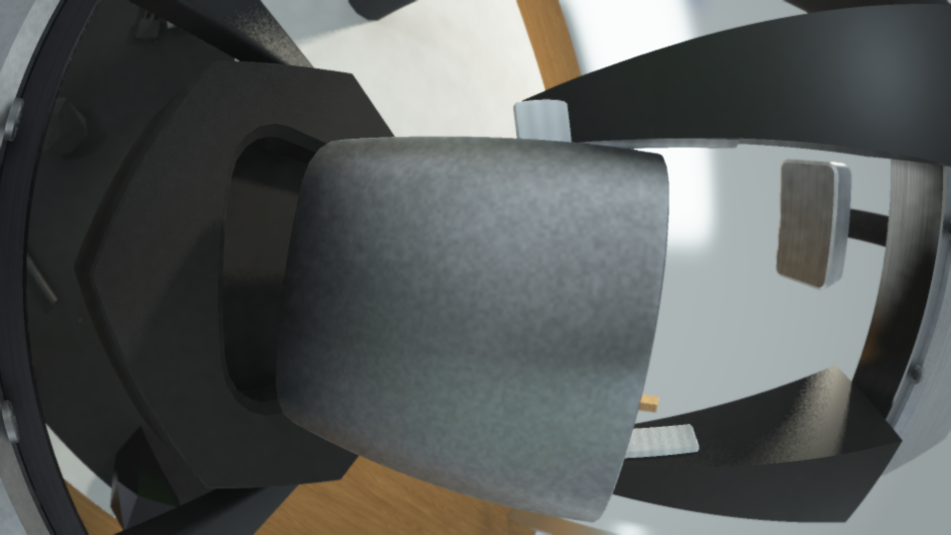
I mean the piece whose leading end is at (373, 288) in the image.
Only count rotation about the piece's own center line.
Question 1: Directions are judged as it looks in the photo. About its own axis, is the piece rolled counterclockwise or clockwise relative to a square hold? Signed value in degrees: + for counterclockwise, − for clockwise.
-22
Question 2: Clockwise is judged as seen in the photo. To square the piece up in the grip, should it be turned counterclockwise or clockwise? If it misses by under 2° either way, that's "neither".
counterclockwise
